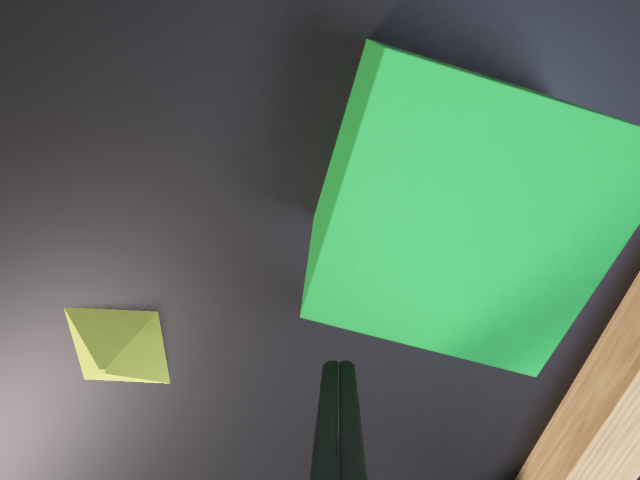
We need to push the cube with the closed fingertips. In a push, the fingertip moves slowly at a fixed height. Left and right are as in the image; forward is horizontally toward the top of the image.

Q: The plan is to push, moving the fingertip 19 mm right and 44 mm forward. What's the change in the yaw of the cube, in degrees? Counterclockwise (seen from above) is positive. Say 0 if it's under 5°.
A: 0

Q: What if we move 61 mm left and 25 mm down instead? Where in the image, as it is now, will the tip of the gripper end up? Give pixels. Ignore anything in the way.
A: (184, 316)

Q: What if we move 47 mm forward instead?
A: (341, 240)

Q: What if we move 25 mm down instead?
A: (339, 321)
